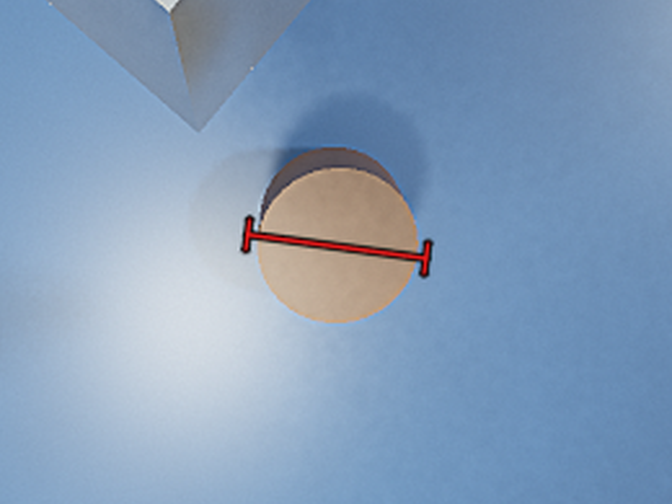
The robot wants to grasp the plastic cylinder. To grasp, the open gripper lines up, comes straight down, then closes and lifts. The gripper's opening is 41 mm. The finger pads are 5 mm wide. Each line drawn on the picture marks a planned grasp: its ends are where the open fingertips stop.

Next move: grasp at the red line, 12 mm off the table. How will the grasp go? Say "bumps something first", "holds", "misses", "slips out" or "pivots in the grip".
holds
